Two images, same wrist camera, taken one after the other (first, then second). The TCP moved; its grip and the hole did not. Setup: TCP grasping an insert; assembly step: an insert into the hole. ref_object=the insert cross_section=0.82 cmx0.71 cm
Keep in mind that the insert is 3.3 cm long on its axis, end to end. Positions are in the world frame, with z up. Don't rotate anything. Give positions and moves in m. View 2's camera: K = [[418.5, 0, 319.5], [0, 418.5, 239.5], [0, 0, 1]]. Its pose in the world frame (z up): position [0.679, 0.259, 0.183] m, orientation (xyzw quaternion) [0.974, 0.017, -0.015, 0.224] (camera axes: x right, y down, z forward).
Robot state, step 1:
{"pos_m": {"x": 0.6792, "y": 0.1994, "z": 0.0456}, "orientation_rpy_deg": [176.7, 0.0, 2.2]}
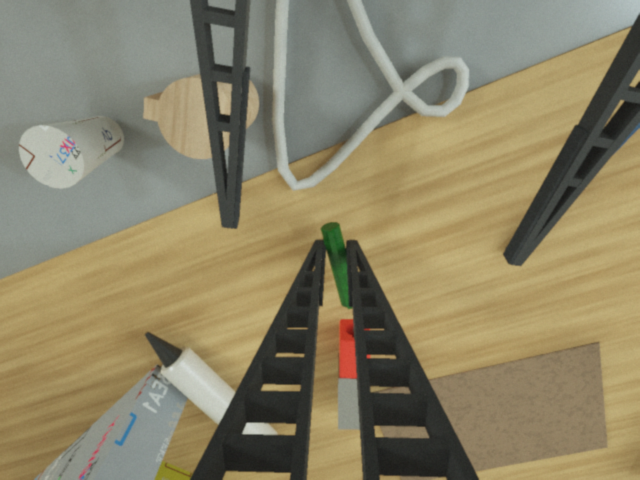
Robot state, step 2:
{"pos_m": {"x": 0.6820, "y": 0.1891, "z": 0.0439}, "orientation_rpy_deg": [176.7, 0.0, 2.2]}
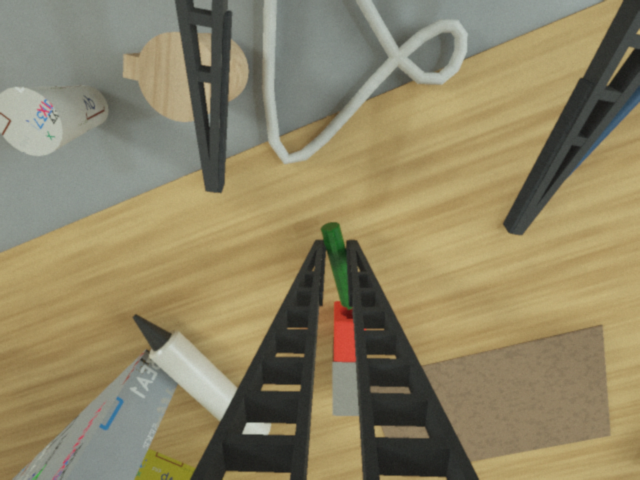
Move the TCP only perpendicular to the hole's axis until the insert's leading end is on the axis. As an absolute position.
{"x": 0.6821, "y": 0.1891, "z": 0.0412}
